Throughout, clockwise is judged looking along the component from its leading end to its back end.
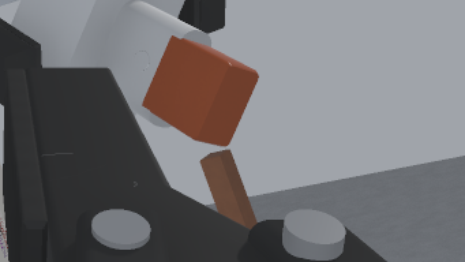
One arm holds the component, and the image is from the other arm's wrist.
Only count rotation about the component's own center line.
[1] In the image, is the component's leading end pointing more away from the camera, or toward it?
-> Toward
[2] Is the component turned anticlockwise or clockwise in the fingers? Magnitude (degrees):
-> Clockwise, 30.6°
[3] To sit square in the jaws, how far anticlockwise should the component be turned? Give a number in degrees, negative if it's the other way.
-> 30.6
